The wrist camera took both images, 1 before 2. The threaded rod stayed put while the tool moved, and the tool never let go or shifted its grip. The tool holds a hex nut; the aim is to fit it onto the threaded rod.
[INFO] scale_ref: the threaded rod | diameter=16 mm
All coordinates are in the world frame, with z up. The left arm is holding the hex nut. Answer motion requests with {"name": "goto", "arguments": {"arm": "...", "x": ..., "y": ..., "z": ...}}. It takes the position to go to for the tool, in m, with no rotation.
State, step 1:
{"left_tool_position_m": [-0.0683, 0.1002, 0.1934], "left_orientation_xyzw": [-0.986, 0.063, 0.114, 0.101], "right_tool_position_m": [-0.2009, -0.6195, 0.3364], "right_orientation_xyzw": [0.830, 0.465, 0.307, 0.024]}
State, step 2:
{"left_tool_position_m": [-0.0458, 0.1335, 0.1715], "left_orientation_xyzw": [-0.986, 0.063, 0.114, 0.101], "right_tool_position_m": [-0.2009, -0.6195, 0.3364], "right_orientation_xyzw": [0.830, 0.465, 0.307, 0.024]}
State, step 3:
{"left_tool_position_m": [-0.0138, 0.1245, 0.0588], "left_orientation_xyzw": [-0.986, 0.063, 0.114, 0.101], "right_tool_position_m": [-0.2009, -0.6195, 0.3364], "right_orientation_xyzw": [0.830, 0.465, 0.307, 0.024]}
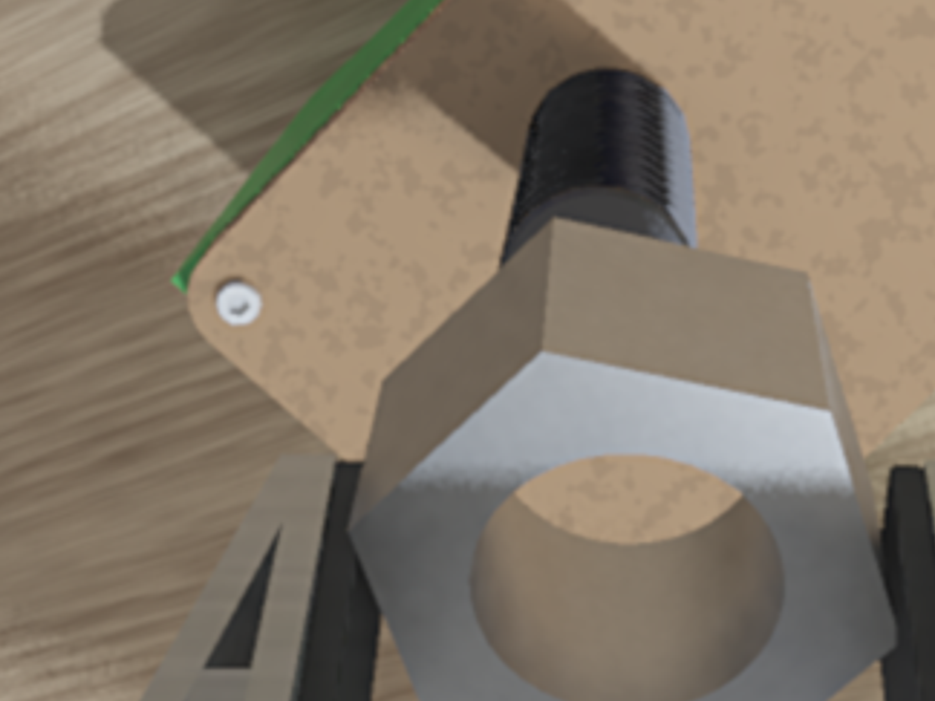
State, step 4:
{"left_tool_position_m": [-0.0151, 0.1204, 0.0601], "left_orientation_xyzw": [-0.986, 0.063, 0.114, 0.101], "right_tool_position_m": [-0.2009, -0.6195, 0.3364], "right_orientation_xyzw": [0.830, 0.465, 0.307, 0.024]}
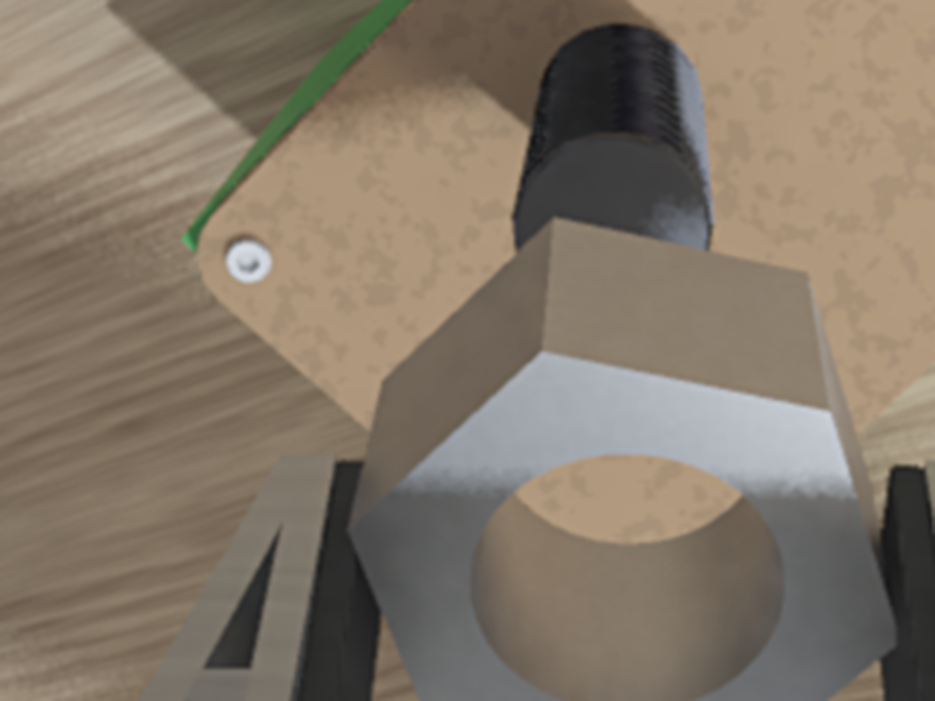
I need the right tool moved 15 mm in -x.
{"name": "goto", "arguments": {"arm": "right", "x": -0.2159, "y": -0.6195, "z": 0.3364}}
